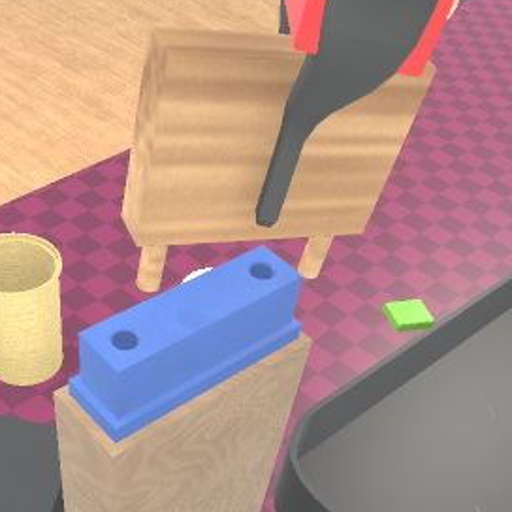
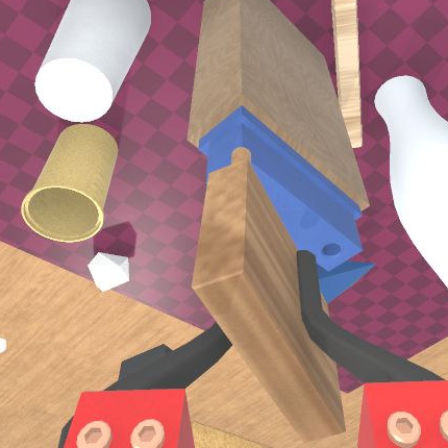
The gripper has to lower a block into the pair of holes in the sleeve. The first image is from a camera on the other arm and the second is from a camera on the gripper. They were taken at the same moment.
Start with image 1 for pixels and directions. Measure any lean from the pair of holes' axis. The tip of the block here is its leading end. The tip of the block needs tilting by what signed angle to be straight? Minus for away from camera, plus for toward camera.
-2.8°
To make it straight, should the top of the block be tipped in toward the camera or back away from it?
It should be tipped 2.8 degrees in toward the camera.
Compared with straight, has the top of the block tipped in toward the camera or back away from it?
It has tipped 2.8 degrees back away from the camera.
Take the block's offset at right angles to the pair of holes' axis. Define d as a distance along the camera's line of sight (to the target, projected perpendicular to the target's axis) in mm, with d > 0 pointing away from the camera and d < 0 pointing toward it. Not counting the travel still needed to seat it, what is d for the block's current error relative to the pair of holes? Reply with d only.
5.8
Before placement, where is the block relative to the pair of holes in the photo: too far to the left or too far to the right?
It's too far to the right.
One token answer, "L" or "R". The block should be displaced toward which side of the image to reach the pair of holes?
L
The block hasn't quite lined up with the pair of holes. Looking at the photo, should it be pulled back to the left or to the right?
It should be pulled back to the left.
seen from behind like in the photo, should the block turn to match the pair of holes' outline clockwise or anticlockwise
anticlockwise
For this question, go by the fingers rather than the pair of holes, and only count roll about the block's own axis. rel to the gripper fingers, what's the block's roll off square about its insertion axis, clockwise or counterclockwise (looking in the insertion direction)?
counterclockwise
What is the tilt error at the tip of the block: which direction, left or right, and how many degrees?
Left, 6.4°
